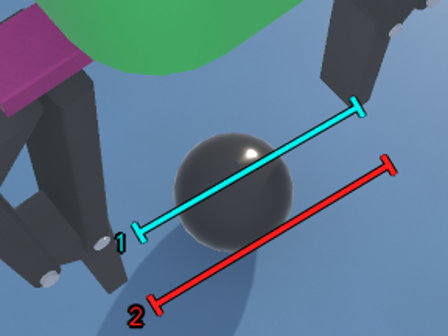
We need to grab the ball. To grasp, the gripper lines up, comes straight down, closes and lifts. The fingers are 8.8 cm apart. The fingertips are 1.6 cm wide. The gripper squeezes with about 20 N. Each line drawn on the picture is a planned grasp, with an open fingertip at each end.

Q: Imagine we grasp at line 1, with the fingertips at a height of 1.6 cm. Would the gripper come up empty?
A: No
